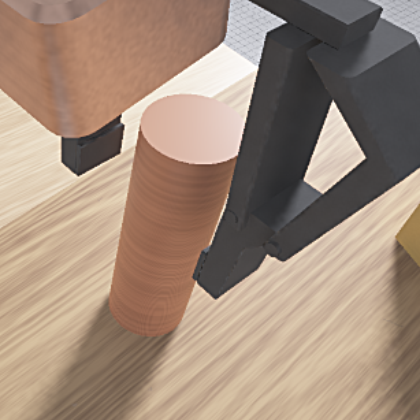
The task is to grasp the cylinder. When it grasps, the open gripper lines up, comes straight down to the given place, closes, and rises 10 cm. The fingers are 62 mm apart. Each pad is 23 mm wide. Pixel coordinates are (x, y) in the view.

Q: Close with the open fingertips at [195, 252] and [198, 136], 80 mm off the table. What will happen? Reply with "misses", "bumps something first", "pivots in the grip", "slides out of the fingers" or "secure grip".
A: secure grip
